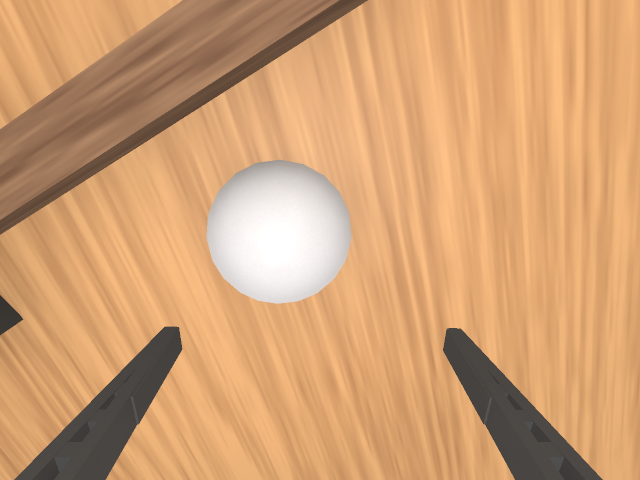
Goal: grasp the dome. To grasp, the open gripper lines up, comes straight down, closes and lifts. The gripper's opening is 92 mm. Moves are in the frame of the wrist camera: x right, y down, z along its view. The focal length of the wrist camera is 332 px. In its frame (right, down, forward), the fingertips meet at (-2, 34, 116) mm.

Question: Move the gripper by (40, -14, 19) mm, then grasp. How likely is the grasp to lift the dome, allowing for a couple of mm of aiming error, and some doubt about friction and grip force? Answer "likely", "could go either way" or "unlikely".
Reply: unlikely

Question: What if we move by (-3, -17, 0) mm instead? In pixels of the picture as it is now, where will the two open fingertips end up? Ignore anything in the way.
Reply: (171, 287) and (435, 289)

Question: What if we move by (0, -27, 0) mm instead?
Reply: (180, 259) and (444, 262)

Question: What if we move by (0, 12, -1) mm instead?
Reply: (179, 372) and (444, 373)

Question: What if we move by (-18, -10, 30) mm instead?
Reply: (169, 294) and (379, 295)

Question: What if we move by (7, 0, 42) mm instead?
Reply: (232, 311) and (426, 313)

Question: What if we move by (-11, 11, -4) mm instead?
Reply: (144, 375) and (417, 376)
